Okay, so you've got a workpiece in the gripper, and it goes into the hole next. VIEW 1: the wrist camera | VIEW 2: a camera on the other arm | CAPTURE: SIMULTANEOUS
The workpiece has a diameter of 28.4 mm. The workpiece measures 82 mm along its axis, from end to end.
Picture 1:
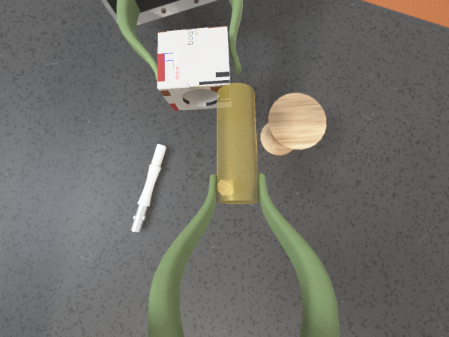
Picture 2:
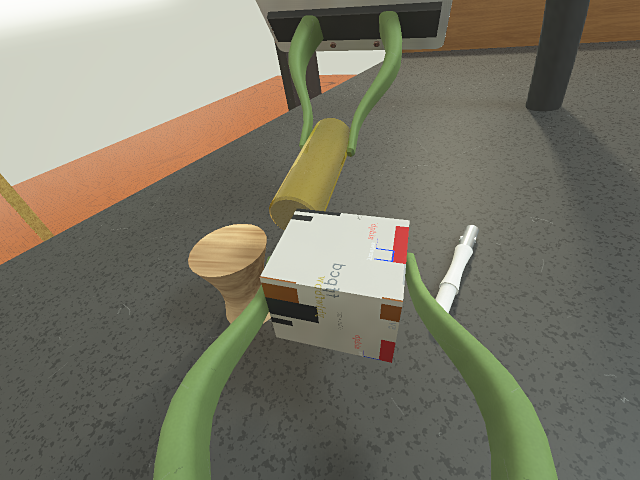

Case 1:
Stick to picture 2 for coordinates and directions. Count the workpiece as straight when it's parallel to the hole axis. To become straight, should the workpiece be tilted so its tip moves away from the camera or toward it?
It should be tilted so its tip moves toward the camera.
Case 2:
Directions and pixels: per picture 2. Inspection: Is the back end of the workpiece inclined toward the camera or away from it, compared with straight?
The back end is inclined 7° toward the camera.
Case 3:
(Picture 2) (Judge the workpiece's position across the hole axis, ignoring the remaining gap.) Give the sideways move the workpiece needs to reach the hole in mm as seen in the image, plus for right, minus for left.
+30 mm
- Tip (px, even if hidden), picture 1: (235, 93)
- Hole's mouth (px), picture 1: (201, 98)
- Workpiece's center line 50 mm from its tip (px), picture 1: (236, 155)
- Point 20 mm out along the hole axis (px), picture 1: (201, 121)
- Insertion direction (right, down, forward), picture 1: [-0.03, -0.99, 0.15]
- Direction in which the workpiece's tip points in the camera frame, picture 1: [0.00, -0.97, 0.26]
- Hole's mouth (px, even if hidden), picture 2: (345, 243)
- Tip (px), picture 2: (293, 218)
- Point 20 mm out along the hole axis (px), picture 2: (352, 220)
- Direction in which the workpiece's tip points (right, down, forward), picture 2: [-0.29, 0.72, -0.64]
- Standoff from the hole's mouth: 3 mm
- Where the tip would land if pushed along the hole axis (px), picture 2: (291, 221)
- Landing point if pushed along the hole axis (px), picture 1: (235, 89)
